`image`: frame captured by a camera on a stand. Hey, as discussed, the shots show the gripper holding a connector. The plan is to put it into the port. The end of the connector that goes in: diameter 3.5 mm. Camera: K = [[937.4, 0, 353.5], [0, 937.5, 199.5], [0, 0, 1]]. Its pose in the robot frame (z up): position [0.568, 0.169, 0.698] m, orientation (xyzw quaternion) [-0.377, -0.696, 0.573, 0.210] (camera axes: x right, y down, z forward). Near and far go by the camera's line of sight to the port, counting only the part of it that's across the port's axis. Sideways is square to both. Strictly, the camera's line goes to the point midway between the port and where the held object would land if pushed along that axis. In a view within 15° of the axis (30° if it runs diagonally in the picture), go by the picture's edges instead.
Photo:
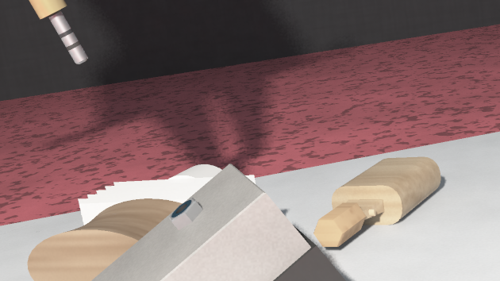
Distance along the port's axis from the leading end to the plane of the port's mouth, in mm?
45 mm
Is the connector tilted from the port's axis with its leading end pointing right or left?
Left
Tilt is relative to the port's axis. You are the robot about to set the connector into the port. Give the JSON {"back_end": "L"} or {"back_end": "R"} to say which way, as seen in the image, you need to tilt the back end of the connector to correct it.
{"back_end": "L"}
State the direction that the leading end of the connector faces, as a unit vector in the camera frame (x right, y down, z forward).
[0.43, 0.84, 0.33]
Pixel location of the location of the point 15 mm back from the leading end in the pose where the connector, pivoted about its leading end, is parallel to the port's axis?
[41, 15]
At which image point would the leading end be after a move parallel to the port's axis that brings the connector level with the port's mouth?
[195, 191]
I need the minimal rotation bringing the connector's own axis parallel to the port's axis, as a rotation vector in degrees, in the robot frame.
[6, 9, 0]
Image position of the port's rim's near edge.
[182, 210]
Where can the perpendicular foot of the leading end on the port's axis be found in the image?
[65, 77]
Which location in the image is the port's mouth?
[181, 208]
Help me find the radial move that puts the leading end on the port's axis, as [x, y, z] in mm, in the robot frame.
[6.4, 0.7, -2.8]
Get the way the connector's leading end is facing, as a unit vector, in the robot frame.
[-0.27, 0.17, -0.95]
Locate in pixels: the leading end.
[82, 62]
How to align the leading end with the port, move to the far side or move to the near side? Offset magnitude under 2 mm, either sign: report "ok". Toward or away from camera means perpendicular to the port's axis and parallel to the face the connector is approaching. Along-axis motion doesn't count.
Near side
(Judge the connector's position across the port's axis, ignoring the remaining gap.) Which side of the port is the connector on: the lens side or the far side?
the far side
